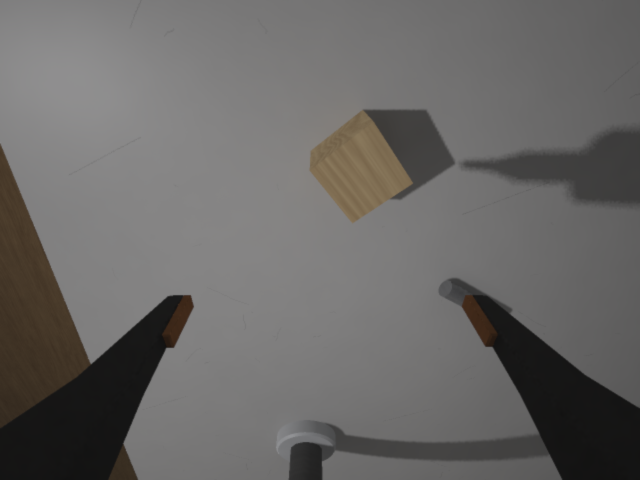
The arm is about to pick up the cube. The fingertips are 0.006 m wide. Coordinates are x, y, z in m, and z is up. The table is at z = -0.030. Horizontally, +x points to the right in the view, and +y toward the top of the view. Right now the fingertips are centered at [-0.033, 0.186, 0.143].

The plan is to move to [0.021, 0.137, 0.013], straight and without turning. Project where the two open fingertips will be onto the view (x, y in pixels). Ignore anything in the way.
[330, 234] and [447, 234]

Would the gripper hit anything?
No.

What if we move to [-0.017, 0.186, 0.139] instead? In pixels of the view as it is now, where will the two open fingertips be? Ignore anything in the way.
[241, 293] and [503, 293]

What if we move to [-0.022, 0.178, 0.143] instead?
[228, 316] and [487, 316]

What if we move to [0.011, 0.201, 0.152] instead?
[321, 280] and [634, 281]

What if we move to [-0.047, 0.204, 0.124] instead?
[161, 227] and [415, 228]

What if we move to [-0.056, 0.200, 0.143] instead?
[112, 268] and [403, 268]

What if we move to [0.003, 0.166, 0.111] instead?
[304, 285] and [501, 285]

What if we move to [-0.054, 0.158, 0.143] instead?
[153, 355] and [392, 355]

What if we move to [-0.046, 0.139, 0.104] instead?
[212, 317] and [387, 317]
